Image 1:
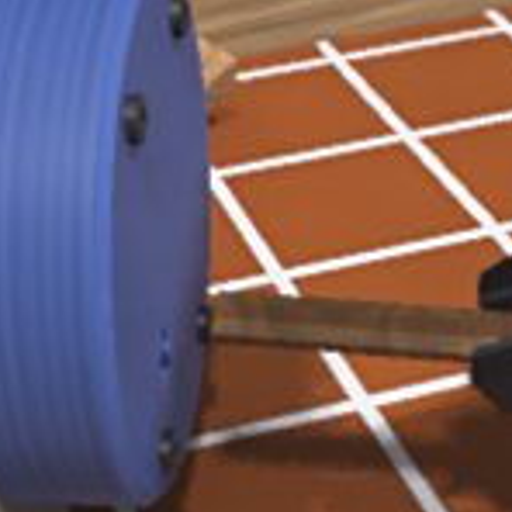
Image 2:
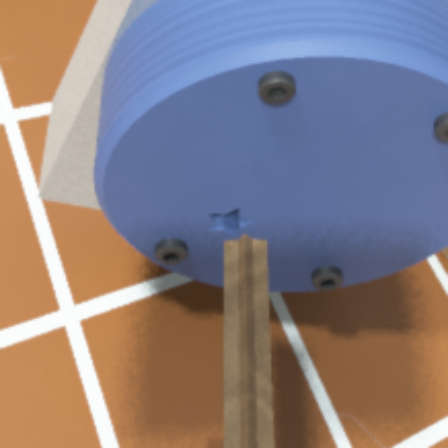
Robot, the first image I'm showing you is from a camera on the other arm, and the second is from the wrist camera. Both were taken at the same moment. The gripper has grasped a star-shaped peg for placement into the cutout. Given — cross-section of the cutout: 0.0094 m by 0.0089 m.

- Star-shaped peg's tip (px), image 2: (245, 243)
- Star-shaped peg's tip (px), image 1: (215, 316)
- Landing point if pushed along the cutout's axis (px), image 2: (243, 203)
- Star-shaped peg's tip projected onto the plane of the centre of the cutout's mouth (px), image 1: (162, 315)
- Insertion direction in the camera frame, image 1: [-0.99, -0.03, 0.14]
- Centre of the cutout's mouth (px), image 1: (166, 355)
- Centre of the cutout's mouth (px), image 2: (228, 222)
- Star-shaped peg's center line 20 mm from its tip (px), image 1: (360, 327)
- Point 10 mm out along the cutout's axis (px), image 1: (236, 357)
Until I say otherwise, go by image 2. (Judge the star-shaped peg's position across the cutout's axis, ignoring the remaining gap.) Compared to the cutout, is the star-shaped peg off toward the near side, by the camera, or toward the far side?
Toward the near side, 6 mm.
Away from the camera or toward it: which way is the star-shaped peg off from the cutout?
toward
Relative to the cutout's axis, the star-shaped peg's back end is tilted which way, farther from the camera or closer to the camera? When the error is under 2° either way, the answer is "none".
Farther
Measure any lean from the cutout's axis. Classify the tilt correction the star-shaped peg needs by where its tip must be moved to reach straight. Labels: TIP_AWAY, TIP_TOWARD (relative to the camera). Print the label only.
TIP_AWAY
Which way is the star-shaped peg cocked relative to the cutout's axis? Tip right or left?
Right
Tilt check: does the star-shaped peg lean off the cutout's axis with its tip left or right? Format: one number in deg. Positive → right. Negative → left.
2
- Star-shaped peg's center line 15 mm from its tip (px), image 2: (247, 336)
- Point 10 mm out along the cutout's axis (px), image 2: (230, 276)
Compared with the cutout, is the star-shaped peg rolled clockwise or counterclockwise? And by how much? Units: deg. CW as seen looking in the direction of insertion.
22° counterclockwise
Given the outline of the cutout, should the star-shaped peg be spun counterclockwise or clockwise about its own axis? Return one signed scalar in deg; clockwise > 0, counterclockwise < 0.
22
